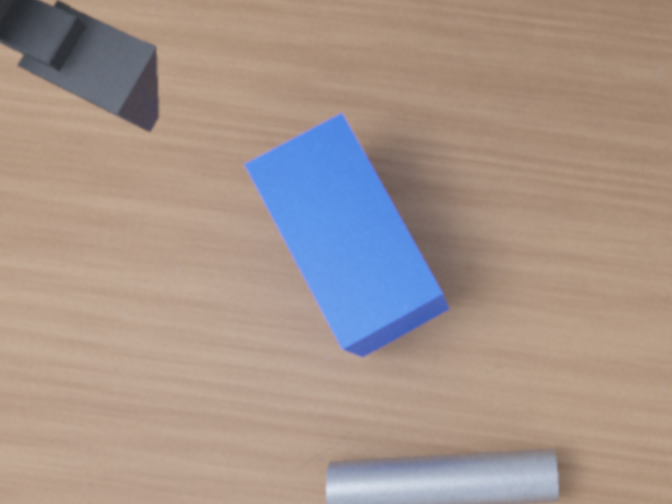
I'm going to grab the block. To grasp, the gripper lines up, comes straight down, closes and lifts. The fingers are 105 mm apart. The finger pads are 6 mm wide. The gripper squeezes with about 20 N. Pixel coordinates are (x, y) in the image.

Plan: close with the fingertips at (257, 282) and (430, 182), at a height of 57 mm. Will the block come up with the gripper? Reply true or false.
true
